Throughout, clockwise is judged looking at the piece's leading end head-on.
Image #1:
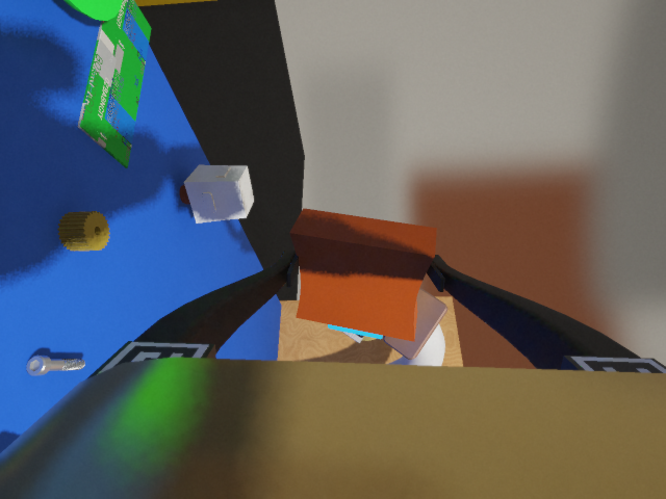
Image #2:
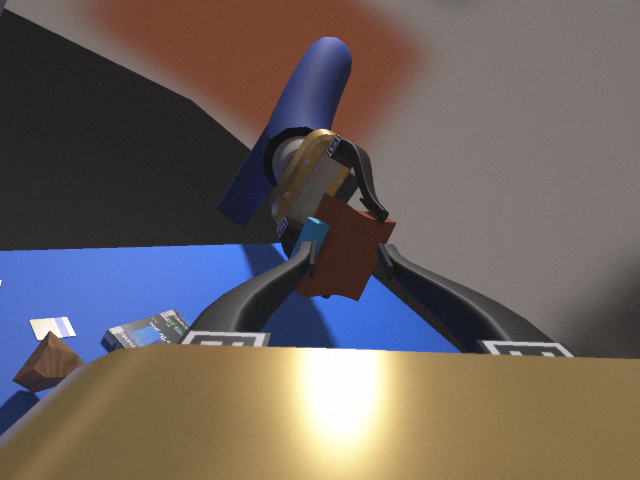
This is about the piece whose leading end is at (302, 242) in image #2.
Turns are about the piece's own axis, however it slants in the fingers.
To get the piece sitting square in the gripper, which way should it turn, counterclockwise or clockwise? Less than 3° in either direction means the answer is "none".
Clockwise
